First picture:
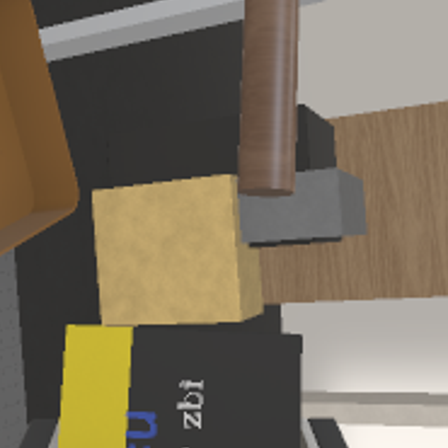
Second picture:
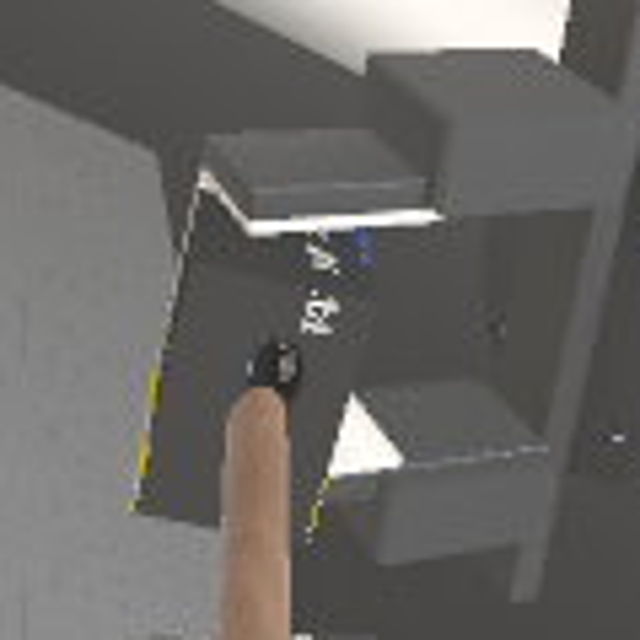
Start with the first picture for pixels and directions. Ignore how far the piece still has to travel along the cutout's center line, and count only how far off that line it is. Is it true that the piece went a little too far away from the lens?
Yes

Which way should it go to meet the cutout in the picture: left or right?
Left

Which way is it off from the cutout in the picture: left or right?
Right

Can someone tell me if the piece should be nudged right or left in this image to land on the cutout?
It should be nudged left.
